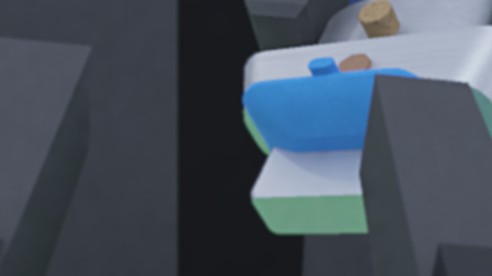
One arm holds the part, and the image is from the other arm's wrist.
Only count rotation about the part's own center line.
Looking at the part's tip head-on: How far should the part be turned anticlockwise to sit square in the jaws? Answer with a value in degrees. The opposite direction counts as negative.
-14

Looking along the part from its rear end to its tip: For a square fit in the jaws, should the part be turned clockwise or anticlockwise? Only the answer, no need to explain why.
Anticlockwise

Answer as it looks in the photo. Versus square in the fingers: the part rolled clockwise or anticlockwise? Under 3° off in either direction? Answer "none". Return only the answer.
Anticlockwise
